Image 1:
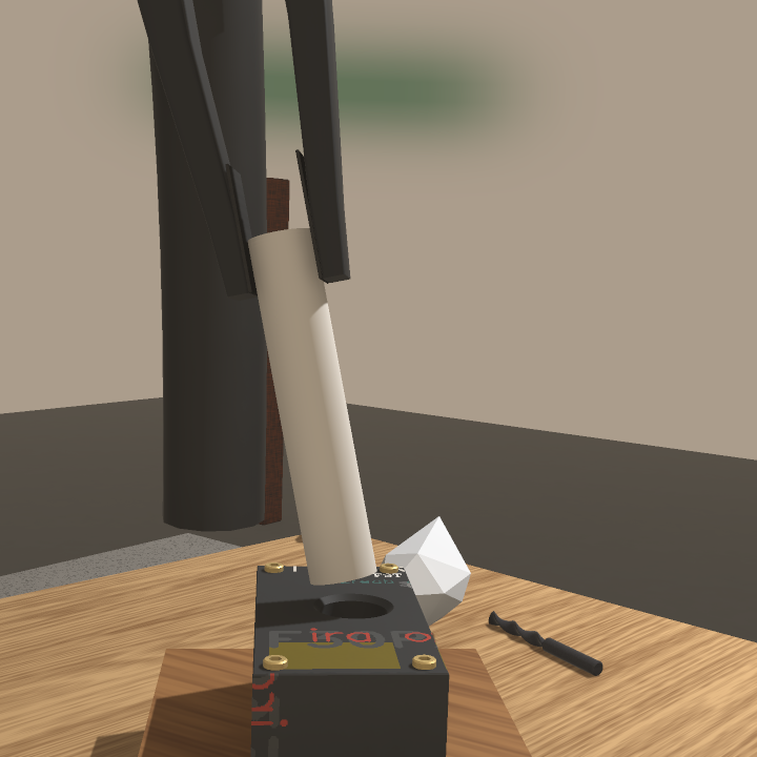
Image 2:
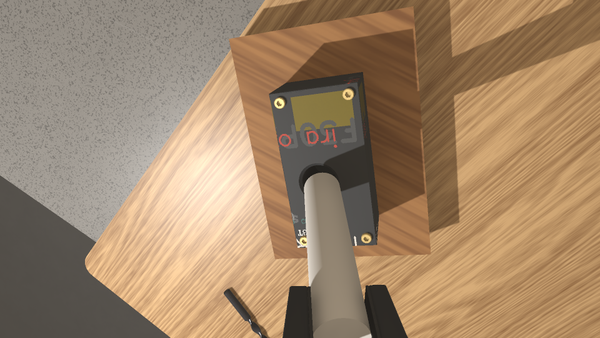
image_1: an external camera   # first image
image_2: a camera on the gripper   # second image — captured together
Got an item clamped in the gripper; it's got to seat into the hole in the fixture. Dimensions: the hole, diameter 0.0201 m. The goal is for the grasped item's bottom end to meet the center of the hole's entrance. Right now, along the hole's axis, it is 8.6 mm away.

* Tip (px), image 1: [343, 576]
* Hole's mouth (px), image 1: [353, 605]
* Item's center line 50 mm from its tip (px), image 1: [312, 407]
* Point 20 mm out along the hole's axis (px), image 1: [355, 538]
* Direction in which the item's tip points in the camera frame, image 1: [0.18, 0.98, -0.01]
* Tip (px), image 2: [321, 188]
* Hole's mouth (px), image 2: [318, 182]
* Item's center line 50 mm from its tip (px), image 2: [329, 244]
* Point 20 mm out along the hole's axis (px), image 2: [312, 197]
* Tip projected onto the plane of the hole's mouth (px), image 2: [324, 182]
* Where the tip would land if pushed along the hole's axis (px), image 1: [342, 605]
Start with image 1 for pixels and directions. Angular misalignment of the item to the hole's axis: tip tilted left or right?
Right
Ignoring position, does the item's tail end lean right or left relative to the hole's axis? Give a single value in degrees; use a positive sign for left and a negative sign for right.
12
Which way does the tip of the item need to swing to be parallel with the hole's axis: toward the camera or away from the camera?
Away
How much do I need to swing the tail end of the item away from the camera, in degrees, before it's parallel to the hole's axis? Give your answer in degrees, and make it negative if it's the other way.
-7
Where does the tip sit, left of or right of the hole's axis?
Left
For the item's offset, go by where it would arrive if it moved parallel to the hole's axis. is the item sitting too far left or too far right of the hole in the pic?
too far left
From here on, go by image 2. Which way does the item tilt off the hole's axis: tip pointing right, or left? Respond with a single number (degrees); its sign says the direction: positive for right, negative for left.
-14
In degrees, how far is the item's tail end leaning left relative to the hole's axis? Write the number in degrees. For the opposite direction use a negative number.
-14
